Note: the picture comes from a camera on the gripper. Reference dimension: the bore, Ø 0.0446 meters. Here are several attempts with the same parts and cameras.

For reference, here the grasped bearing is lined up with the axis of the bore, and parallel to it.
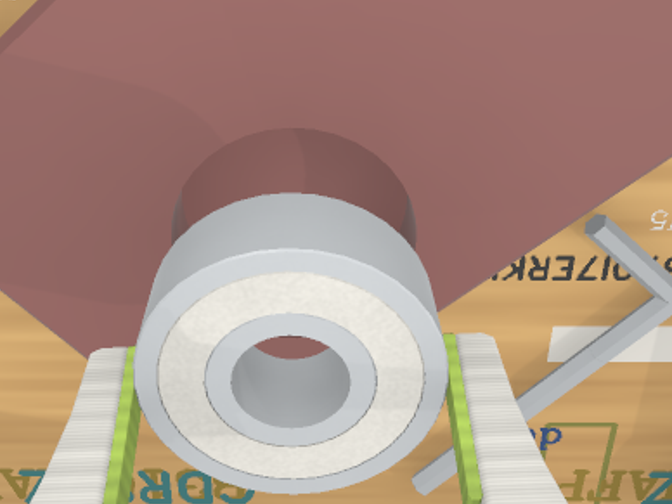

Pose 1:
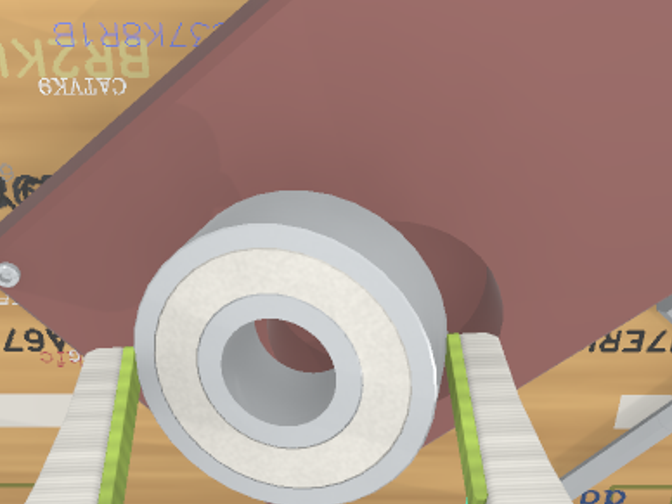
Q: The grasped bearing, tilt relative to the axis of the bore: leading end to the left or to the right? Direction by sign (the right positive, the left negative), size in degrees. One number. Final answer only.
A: 14
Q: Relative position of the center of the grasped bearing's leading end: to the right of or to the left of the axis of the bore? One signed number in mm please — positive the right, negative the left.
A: -13.6
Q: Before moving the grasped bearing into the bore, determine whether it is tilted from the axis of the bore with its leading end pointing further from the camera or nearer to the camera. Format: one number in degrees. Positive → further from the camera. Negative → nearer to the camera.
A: 11
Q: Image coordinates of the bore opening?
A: (384, 323)
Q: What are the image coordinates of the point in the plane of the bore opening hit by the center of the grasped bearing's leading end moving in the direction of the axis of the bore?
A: (305, 252)

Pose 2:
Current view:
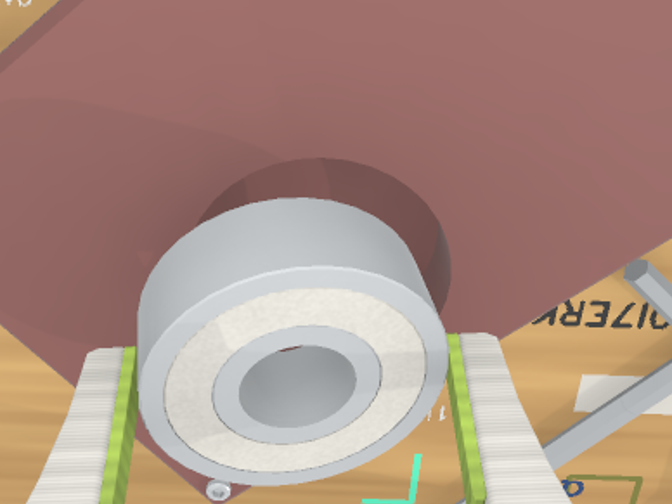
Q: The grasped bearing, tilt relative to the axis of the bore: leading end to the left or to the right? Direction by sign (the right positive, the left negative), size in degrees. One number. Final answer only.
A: -10
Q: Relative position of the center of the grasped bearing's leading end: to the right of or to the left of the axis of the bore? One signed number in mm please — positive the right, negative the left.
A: -5.7
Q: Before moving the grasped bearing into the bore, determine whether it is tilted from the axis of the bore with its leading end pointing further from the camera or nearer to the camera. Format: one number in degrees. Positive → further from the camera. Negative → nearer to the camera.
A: -8
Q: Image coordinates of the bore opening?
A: (317, 278)
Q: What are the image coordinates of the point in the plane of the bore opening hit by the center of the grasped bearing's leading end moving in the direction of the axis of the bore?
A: (283, 276)
